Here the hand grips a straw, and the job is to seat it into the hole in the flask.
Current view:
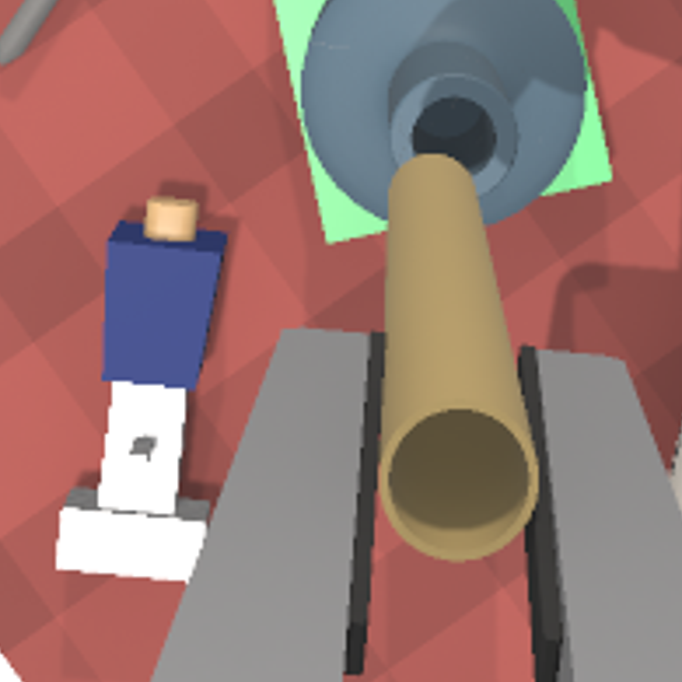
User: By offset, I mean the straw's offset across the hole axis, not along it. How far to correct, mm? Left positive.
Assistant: -3.7 mm
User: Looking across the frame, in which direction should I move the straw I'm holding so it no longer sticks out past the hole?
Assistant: To the right.
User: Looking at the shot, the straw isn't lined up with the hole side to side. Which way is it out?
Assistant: Left
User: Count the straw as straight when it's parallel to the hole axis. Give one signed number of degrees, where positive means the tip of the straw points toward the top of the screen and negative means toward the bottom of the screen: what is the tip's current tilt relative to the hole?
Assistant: -2
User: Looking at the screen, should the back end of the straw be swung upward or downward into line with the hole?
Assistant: downward
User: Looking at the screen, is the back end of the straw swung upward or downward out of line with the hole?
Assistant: upward
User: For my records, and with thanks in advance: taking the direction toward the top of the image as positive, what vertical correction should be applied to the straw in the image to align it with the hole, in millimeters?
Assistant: +1.9 mm
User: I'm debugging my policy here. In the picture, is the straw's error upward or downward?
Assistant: Downward
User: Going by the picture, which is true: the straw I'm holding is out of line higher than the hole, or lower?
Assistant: lower
